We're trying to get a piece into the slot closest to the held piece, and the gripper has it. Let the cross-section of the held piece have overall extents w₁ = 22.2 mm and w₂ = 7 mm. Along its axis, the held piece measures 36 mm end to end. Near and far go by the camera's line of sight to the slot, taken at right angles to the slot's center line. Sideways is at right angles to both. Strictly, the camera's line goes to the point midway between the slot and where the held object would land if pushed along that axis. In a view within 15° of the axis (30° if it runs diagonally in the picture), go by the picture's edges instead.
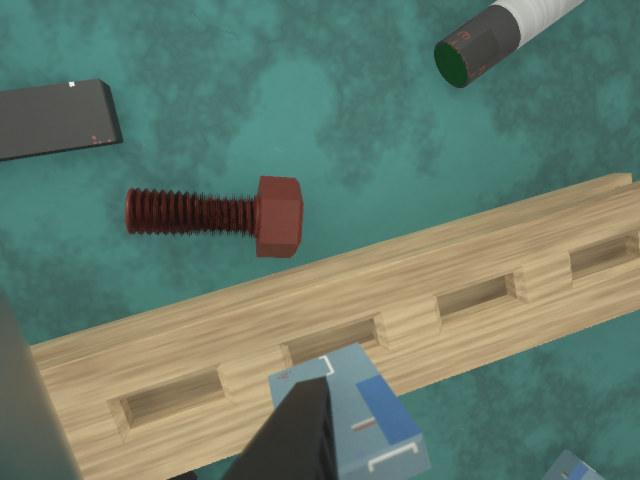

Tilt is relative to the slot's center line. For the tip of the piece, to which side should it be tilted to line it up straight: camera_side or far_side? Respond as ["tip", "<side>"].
["tip", "far_side"]
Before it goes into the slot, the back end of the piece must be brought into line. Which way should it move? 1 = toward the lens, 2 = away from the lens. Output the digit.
1
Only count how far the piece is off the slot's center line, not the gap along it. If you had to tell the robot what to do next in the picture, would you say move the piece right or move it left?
I'd say move it right.
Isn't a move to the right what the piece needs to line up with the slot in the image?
Yes
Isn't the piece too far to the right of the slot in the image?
No
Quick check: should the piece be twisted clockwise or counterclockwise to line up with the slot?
clockwise
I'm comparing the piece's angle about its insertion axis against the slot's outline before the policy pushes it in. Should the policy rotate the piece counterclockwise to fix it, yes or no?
No.
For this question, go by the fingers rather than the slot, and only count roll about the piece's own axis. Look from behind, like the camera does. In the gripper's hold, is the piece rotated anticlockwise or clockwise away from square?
It's rotated anticlockwise by 2 degrees.
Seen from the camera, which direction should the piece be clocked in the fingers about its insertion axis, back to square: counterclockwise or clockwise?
clockwise
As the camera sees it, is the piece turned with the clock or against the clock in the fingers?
against
